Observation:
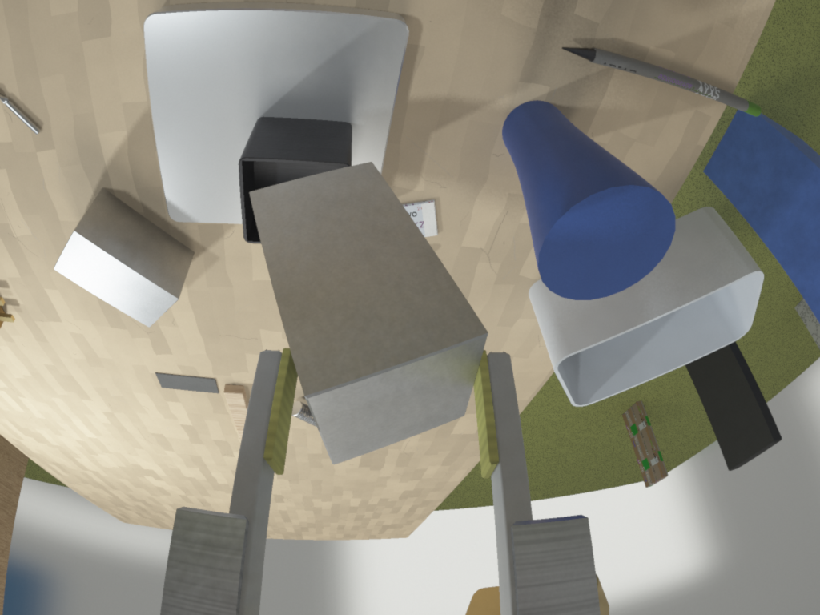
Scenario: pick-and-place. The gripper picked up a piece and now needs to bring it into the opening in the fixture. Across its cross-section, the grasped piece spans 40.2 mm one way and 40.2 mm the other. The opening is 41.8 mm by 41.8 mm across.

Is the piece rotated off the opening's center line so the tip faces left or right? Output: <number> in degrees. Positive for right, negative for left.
-17

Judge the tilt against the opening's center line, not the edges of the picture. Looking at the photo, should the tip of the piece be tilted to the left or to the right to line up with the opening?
To the right.

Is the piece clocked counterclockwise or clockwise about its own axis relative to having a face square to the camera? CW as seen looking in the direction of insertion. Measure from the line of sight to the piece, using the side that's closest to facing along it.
Clockwise

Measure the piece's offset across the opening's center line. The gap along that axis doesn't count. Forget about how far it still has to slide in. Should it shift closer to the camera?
No

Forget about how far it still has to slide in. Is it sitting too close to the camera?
Yes

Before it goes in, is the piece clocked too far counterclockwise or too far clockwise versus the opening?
counterclockwise

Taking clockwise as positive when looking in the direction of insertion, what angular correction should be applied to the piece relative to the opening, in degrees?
10°

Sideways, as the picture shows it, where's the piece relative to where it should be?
Too far right
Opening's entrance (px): [293, 206]
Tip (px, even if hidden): [318, 223]
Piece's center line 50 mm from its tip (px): [366, 333]
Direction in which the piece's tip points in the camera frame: [-0.39, -0.72, 0.58]
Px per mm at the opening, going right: 2.4
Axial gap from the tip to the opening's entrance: 29.1 mm
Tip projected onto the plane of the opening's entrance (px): [323, 178]
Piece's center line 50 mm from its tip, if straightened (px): [309, 342]
